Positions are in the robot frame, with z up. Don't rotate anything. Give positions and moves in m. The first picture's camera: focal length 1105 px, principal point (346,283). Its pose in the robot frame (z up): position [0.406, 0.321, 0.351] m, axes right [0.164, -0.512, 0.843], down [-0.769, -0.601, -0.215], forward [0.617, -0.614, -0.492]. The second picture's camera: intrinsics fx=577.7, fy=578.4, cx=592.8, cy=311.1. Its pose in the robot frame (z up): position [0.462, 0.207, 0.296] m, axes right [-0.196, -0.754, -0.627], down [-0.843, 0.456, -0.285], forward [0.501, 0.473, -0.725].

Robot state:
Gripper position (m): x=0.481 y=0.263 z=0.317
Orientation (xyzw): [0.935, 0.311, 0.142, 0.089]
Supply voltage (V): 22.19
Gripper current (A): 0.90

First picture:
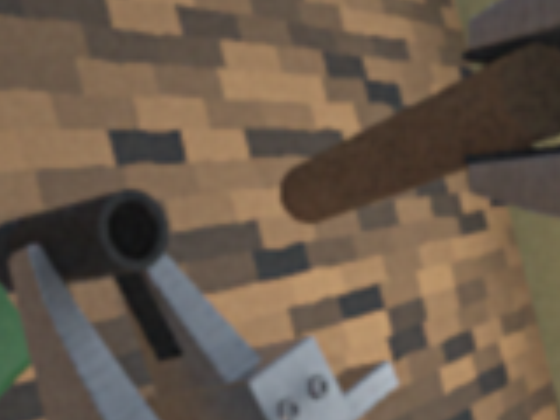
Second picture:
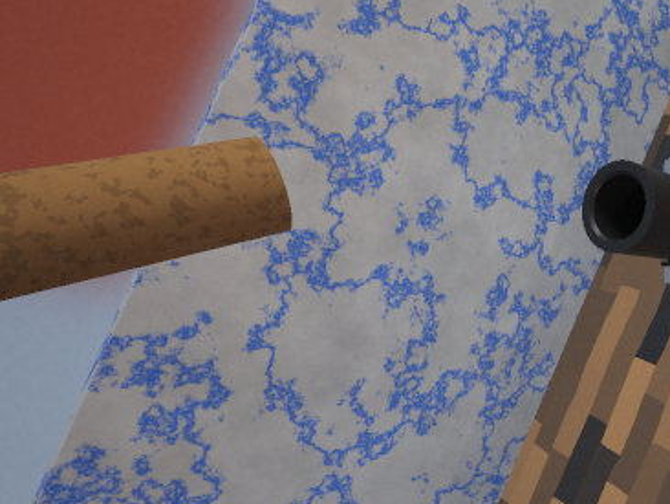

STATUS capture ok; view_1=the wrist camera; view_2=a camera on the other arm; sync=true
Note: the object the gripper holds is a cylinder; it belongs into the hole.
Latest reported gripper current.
0.90 A

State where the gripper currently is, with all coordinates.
x=0.481 y=0.263 z=0.317

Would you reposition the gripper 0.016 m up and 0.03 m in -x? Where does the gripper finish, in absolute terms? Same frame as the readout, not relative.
x=0.451 y=0.263 z=0.333
